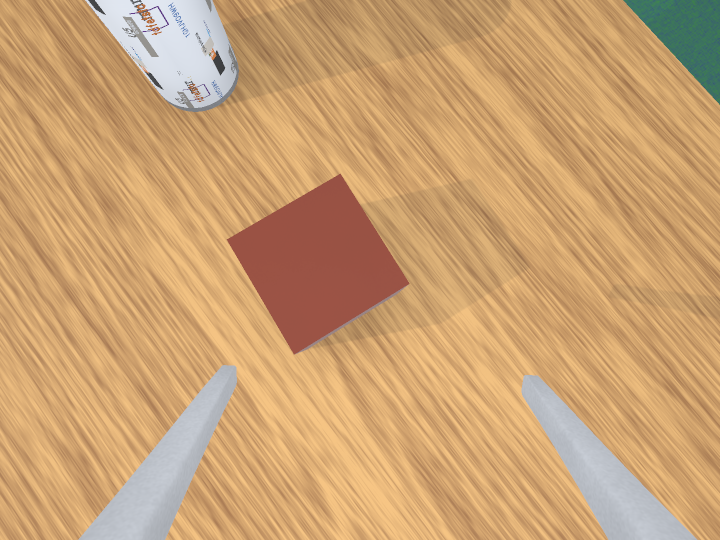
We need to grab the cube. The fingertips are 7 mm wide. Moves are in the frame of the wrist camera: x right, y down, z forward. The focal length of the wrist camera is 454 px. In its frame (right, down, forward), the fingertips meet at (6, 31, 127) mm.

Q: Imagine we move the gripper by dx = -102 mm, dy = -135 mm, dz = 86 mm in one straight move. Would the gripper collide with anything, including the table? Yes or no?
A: No

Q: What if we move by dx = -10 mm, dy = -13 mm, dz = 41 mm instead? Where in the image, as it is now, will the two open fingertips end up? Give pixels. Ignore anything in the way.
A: (239, 313) and (455, 321)

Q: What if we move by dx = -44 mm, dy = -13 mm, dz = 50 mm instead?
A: (159, 310) and (365, 317)

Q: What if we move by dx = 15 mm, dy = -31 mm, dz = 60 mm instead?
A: (312, 266) and (506, 273)

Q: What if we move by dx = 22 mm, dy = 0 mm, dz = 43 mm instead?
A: (326, 348) and (539, 355)
